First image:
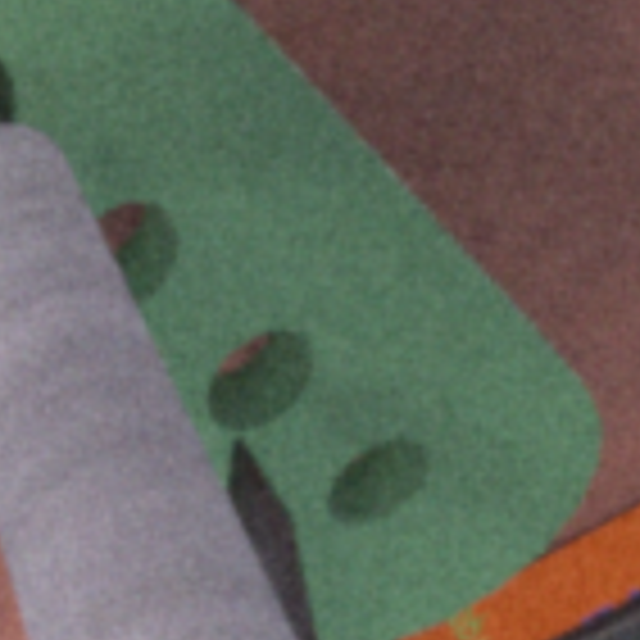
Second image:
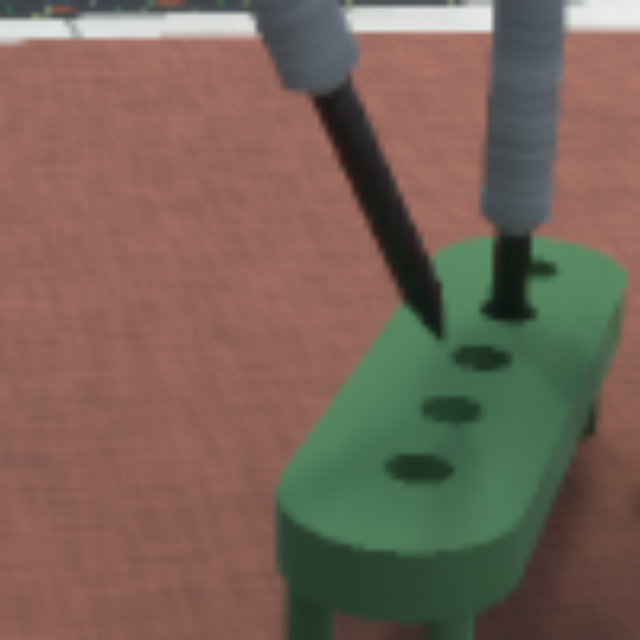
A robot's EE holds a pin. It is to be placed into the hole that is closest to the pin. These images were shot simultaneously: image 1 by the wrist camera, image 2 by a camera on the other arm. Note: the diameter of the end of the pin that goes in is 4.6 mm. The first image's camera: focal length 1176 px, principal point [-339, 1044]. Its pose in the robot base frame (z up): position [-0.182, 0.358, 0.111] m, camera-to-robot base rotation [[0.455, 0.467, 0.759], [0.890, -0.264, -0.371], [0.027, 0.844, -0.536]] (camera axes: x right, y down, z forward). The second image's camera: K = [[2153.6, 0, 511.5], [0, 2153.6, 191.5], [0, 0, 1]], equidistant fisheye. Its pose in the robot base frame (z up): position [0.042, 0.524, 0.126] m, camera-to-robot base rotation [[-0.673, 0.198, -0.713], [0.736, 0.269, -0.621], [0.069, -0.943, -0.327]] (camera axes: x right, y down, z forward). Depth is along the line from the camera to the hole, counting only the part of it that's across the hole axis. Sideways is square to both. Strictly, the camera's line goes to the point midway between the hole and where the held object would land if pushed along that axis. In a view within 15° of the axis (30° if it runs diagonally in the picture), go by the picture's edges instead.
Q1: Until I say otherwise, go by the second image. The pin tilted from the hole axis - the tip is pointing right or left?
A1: right
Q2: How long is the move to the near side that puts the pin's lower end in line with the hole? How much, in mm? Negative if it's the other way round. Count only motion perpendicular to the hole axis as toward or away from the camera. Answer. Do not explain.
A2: 3
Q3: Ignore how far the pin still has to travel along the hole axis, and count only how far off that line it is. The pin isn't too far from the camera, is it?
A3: Yes, it is.
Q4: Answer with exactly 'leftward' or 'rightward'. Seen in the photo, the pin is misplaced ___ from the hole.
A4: leftward
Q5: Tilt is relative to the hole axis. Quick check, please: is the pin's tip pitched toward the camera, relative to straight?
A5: No
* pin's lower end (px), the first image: [237, 439]
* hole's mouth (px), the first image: [259, 382]
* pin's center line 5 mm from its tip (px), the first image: [250, 505]
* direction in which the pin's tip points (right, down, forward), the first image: [-0.14, -0.98, 0.10]
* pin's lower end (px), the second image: [443, 340]
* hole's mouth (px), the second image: [452, 409]
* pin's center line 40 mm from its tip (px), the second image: [312, 49]
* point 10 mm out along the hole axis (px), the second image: [457, 327]
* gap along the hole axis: 7 mm
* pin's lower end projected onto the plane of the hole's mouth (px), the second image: [439, 396]
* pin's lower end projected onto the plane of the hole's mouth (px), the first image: [210, 386]
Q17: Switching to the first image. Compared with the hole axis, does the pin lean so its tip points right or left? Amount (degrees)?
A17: right, 13 degrees
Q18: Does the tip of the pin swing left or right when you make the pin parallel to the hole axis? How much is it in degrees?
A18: left, 13 degrees
